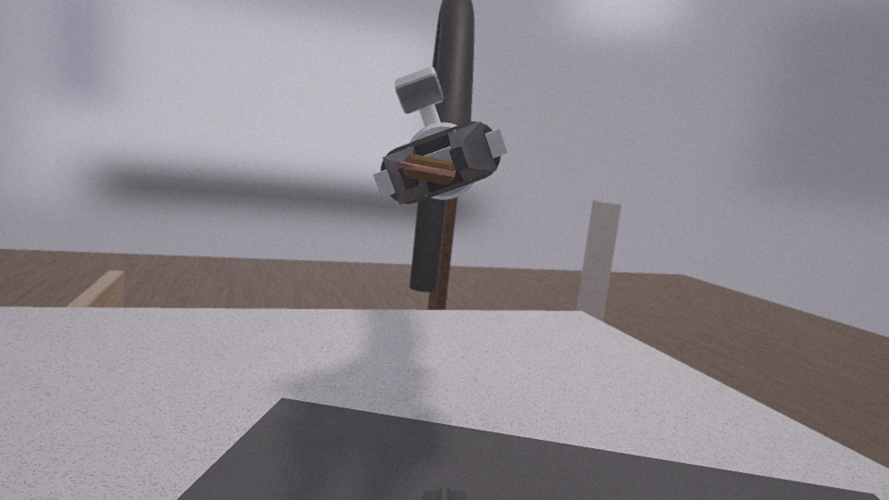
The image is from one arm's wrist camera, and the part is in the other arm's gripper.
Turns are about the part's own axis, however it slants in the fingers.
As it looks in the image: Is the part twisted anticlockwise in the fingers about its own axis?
No

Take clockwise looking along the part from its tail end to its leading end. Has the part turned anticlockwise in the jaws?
Yes

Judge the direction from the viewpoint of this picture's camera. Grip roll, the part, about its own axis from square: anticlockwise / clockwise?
Clockwise
